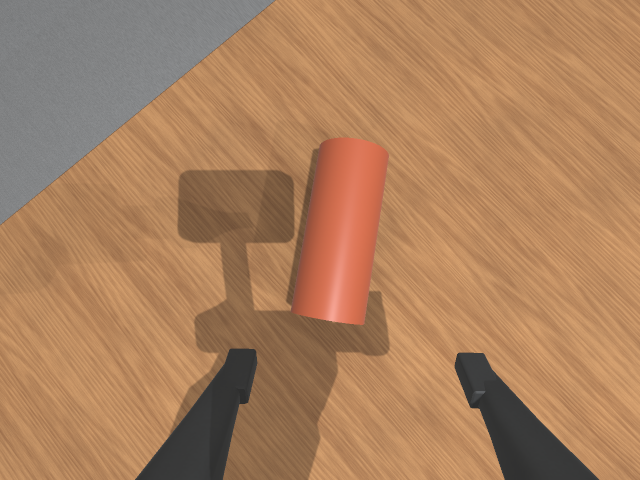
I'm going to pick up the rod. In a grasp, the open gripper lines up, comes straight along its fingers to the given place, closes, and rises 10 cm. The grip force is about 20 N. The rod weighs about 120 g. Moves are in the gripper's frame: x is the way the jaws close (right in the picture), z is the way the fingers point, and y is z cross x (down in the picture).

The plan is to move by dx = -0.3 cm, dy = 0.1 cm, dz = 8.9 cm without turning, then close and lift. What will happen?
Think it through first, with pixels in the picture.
Open fingertips: [279, 240] and [401, 242]
Their height above the table: 2.8 cm
Way in: clear.
The fingers overlap it by 1.8 cm from their tips.
Width at the pads: 3.9 cm
Once gripped, the pads press on it about 15° from head-on.
Weight: about 120 g
Center of mass: [340, 232]
The pads can hold that.
Answer: It's held firmly, and lifts cleanly.

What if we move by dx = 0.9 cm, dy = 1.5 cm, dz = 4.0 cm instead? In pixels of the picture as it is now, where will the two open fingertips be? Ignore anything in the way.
[294, 318] and [444, 320]

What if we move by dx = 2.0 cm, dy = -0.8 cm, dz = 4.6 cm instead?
[317, 267] and [471, 269]

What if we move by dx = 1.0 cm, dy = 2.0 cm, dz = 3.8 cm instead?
[296, 329] and [445, 332]
